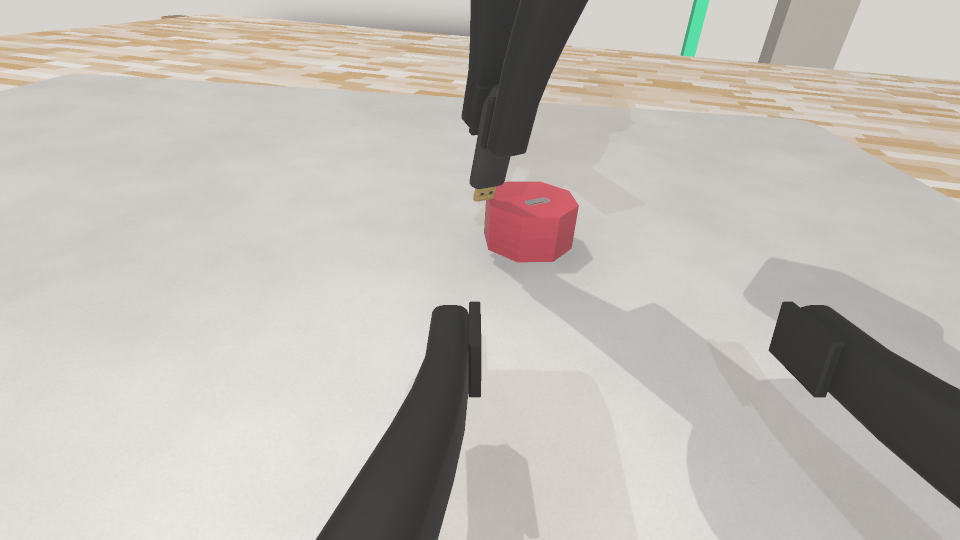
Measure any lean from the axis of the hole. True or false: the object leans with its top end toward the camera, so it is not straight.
True

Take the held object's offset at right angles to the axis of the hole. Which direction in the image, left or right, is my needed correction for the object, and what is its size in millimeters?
Right, 19.7 mm

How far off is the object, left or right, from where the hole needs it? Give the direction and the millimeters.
19.7 mm left

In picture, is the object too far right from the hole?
No

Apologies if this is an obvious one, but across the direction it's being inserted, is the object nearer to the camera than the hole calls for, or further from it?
nearer

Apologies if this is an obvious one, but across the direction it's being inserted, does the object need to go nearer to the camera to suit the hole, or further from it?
further

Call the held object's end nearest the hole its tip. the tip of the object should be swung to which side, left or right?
right

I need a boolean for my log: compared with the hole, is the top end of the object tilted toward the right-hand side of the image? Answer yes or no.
yes

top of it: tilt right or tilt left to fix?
left
